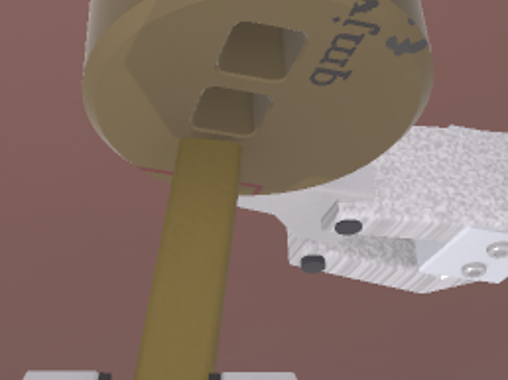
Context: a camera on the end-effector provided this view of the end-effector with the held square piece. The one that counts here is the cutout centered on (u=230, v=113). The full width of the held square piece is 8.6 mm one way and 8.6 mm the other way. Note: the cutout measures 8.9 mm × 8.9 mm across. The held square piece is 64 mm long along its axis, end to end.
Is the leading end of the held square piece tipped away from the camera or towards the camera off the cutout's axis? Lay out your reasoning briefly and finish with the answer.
If it were straight, the held square piece would be seen about 56° from end-on
It's seen about 52° from end-on
Its tail end leans 56 - 52 = 4° towards the camera, so its leading end points away from the camera
Final answer: Away
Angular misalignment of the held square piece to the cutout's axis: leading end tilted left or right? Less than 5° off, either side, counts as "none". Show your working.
Leading end at [210, 159]
30 mm back along its center line: [177, 361]
If it were straight, that would be at [213, 369]
The difference has a component of 34.7 px left
At about 8.56 px/mm, that's 34.7 / 8.56 = 4.1 mm
Its tail end leans asin(4.1 / 30) = 8° that way, so its leading end points right
Final answer: Right
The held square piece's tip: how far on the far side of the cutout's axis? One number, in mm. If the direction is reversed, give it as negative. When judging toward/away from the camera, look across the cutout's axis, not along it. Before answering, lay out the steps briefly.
Leading end at [210, 159], cutout at [230, 113]
Gap along the axis ≈ 0.9 mm
Pushed straight in, it lands at [210, 153]
Its miss has a component of 39.6 px away from the camera
Scale that way ≈ 4.42 px/mm
Offset = 39.6 / 4.42 = 9.0 mm
Final answer: 9.0
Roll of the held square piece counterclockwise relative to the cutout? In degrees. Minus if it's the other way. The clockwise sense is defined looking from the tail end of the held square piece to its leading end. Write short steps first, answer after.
Across its leading end, its midline runs from [179, 156] to [241, 162]
Matched to the cutout, that would run from [180, 150] to [240, 167]
So it's rolled about 17° counterclockwise
Final answer: 17
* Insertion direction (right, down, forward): [0.02, -0.84, 0.54]
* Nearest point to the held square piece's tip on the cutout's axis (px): [230, 119]
